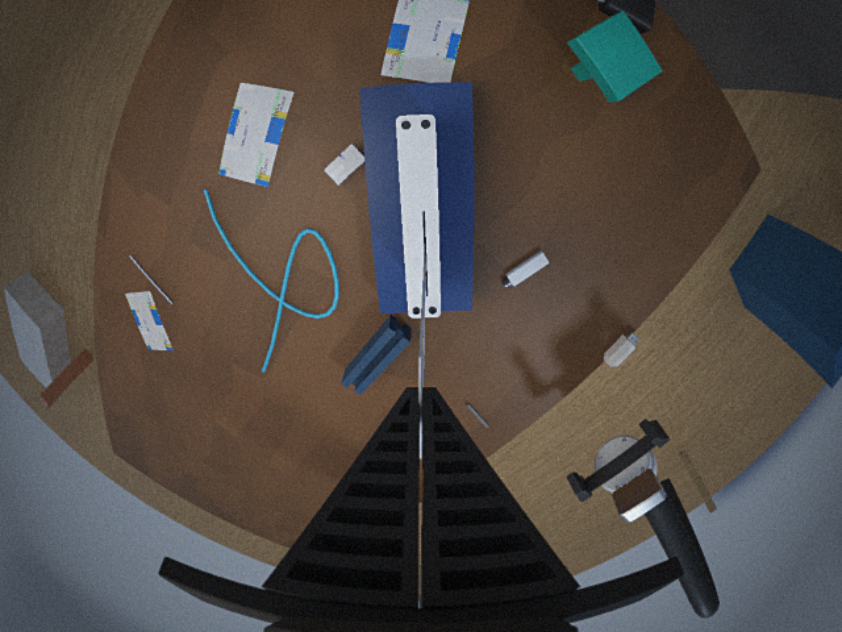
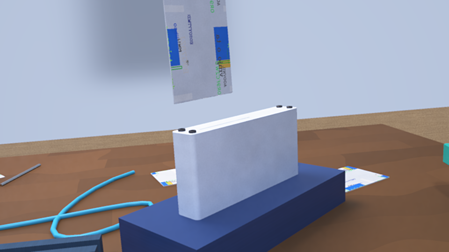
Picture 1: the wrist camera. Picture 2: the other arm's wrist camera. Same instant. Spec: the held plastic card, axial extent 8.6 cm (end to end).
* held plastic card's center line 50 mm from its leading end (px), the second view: (198, 23)
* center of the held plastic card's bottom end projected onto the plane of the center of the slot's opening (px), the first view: (424, 284)
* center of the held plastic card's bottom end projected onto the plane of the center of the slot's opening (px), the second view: (206, 127)
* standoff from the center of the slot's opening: 20.5 mm
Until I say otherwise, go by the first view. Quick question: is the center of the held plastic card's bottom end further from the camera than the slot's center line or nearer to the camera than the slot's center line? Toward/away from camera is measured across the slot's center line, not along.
further
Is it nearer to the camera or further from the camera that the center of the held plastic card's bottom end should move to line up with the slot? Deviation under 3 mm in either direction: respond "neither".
nearer
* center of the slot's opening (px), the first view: (425, 255)
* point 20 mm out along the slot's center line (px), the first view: (425, 268)
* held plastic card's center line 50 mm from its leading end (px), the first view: (422, 354)
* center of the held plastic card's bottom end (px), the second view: (205, 98)
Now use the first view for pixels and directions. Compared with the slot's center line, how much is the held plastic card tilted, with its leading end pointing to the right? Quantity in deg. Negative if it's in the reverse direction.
+0.9
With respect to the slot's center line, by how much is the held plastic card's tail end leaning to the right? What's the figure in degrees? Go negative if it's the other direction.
-0.9
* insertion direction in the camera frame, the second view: [0.05, 0.98, 0.19]
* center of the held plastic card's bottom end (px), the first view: (424, 299)
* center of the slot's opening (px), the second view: (226, 122)
